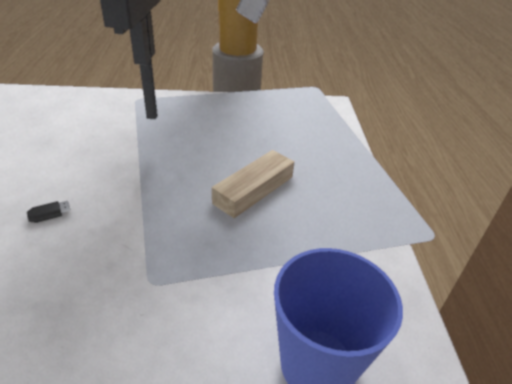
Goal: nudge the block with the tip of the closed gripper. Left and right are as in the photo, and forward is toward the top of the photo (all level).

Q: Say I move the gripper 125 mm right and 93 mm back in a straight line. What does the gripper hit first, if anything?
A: Nothing
